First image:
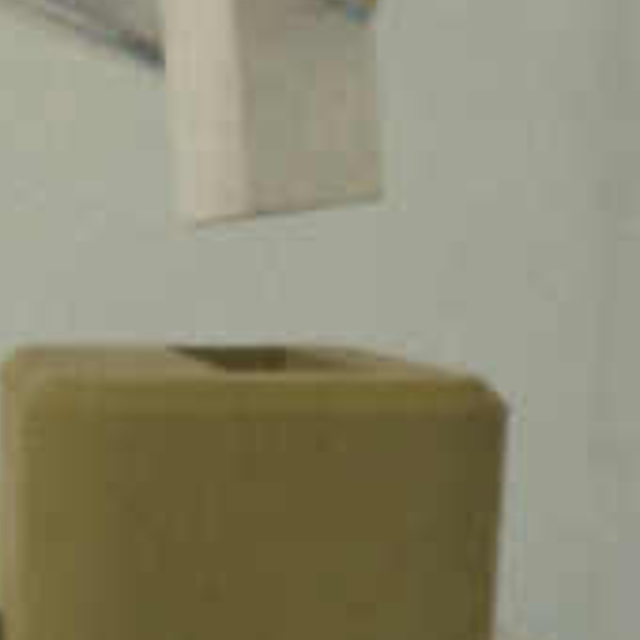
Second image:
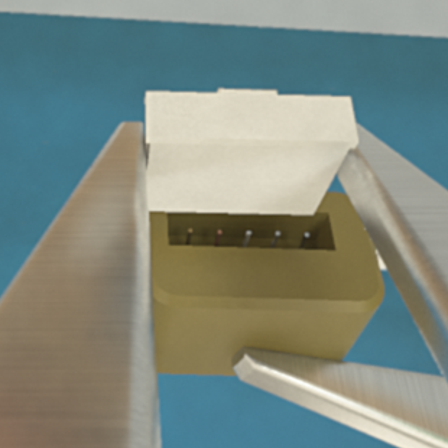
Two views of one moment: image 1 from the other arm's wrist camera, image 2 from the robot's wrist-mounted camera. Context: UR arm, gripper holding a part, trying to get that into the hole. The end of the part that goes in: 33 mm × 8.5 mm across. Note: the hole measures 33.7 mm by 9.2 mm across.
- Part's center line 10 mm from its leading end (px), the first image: [259, 67]
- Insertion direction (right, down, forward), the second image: [-0.05, 0.62, 0.78]
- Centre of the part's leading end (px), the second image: [225, 194]
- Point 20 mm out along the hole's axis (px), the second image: [270, 168]
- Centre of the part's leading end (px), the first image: [270, 215]
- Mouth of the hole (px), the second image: [250, 228]
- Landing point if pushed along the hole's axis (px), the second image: [218, 221]
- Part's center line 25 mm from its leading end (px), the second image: [249, 121]
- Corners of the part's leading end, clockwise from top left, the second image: [140, 173], [307, 177], [312, 215], [141, 211]
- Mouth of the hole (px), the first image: [259, 357]
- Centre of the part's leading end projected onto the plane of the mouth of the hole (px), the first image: [265, 353]
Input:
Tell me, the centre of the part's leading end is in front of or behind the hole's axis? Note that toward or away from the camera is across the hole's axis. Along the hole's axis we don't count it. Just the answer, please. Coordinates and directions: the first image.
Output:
Behind
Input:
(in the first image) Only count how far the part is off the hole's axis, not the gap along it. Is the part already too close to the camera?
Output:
No
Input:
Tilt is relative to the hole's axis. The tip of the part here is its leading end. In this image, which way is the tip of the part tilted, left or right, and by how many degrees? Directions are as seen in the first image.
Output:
Right, 6.7 degrees
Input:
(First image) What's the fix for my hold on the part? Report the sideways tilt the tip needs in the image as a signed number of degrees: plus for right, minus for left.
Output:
-6.7°
